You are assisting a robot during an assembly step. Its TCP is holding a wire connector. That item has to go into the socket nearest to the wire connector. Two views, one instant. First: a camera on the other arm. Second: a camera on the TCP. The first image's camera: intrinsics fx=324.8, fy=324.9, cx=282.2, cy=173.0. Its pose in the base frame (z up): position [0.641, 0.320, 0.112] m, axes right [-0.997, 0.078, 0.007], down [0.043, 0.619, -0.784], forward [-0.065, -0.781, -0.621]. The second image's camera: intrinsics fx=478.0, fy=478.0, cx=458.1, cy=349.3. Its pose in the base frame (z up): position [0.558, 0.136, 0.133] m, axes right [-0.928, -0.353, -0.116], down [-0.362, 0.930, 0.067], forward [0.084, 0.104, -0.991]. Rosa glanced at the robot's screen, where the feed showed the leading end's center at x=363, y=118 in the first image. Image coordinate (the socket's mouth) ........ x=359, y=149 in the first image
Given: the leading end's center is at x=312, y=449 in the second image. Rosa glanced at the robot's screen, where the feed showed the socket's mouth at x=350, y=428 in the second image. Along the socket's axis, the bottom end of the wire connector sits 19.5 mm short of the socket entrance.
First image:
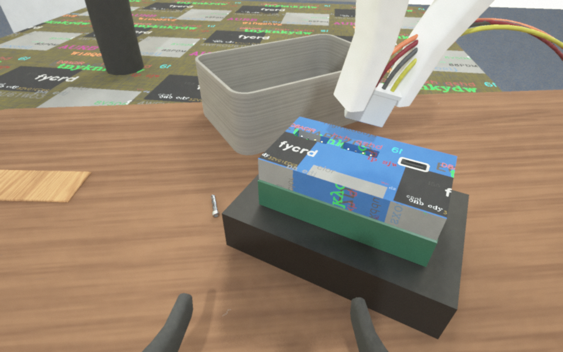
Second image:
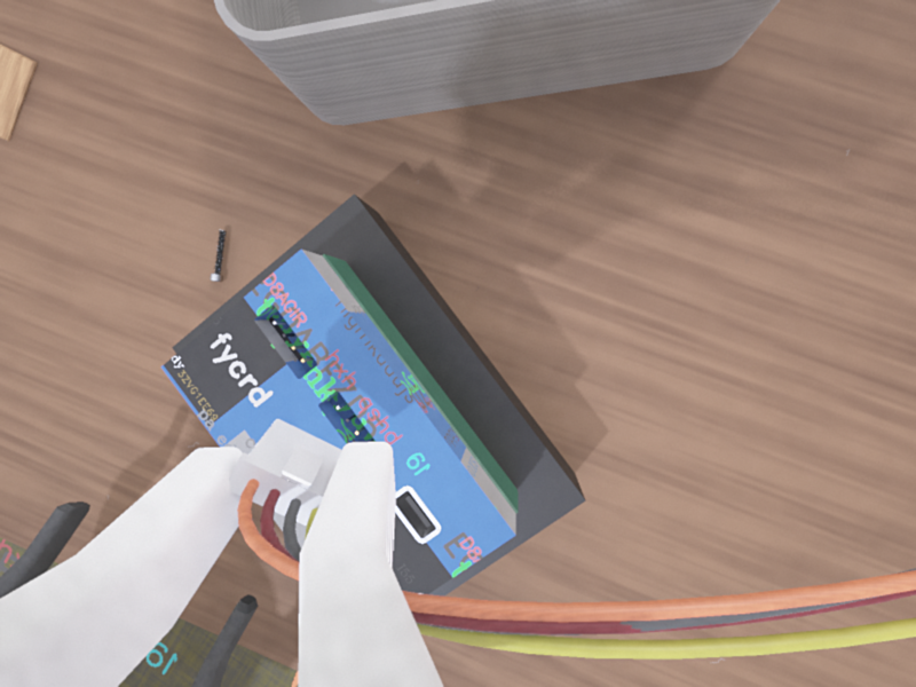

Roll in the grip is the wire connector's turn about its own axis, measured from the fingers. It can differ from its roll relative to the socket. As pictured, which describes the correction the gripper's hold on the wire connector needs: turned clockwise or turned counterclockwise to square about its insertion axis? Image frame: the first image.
It needs to be turned counterclockwise.
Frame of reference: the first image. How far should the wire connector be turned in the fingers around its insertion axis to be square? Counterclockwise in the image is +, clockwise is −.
32°
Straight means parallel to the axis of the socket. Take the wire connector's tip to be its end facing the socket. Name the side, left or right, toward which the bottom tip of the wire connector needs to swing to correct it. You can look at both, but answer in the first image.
right
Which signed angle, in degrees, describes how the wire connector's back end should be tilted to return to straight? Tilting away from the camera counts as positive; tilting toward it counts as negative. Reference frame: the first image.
+4°
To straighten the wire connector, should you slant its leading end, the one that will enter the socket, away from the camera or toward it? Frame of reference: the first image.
toward
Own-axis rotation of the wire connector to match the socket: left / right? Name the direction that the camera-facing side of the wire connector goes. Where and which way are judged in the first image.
Left
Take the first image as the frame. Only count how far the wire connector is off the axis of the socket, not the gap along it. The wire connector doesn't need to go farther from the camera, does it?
Yes, it does.
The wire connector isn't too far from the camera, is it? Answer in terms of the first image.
No, it isn't.
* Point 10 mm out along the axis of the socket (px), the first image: x=362, y=133
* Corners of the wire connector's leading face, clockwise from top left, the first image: x=344, y=110, x=381, y=119, x=382, y=127, x=344, y=117
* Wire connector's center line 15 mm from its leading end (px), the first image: x=376, y=93
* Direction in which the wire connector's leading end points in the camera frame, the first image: [-0.23, 0.67, 0.71]
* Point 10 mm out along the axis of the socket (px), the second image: x=336, y=437
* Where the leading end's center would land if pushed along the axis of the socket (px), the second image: x=343, y=429
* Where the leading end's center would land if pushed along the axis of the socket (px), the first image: x=357, y=151
